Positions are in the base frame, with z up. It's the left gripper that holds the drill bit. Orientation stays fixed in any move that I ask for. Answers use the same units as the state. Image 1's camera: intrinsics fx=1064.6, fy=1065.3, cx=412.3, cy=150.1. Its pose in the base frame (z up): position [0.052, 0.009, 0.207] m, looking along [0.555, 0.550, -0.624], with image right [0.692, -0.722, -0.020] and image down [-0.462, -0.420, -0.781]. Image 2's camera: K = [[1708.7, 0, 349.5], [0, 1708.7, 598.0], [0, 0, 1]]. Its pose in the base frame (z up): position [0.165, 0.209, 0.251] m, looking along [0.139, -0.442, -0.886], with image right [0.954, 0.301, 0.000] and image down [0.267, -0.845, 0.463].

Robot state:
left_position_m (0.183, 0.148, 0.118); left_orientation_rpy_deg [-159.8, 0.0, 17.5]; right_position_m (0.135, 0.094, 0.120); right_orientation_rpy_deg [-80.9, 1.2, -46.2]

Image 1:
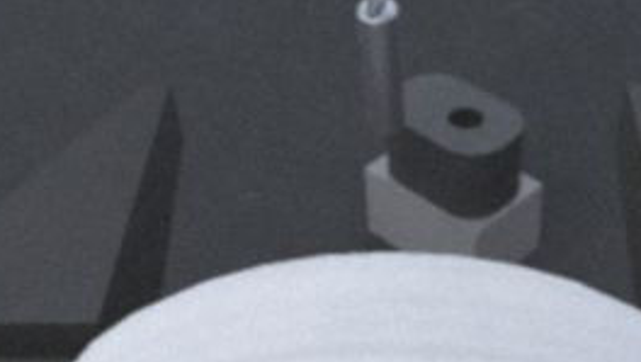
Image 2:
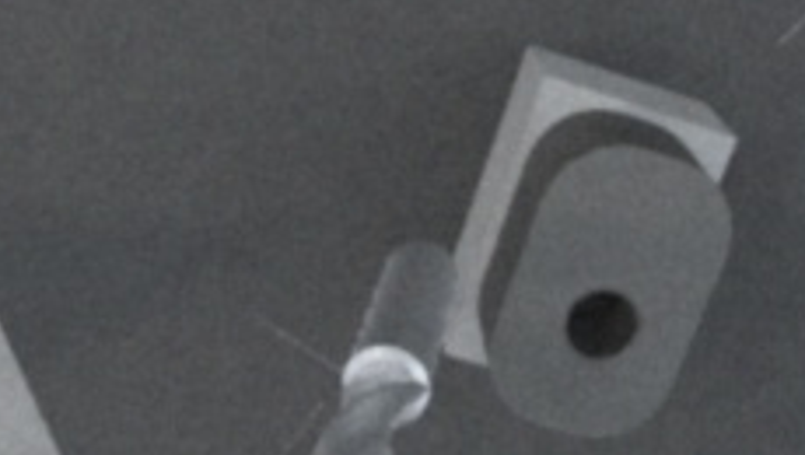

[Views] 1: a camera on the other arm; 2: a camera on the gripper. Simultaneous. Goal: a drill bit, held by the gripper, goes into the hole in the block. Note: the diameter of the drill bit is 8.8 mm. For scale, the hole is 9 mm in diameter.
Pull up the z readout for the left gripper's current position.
0.118 m

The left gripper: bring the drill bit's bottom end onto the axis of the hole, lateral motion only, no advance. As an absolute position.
(0.208, 0.146, 0.118)
